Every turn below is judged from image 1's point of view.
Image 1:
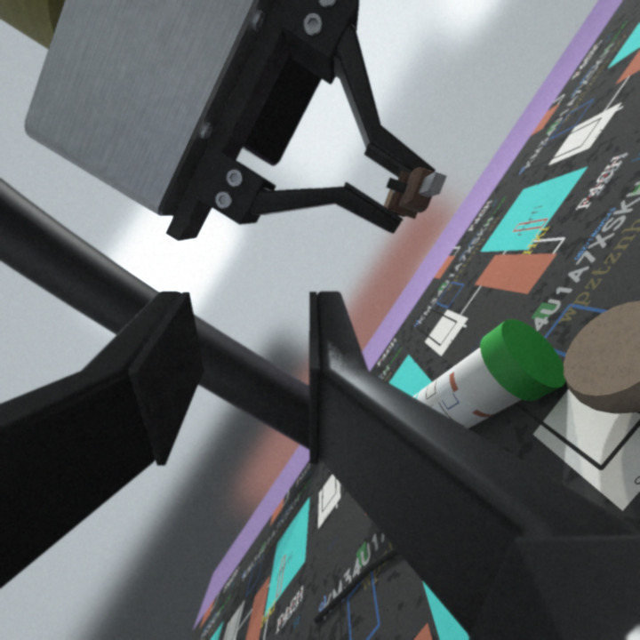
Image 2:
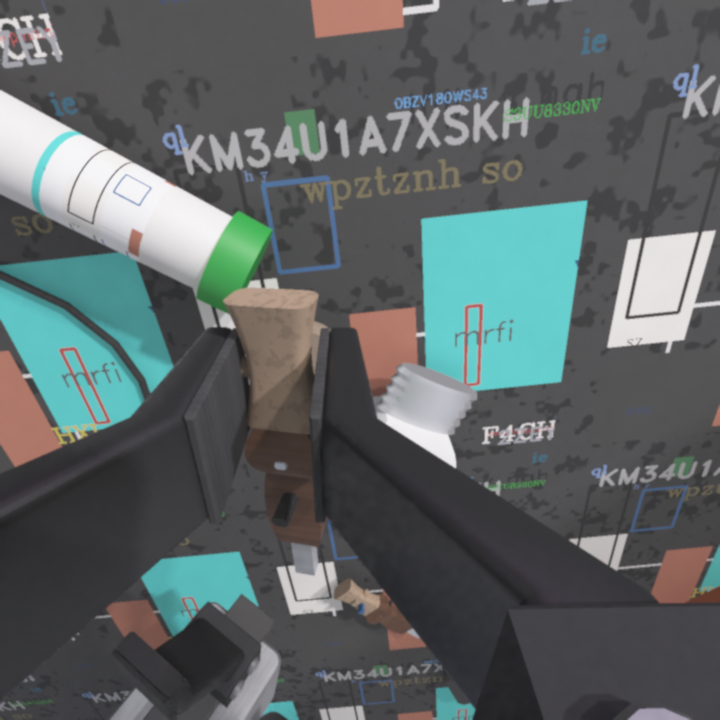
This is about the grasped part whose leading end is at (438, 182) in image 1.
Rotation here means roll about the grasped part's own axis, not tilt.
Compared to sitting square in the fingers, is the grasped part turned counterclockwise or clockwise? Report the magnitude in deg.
13 deg counterclockwise
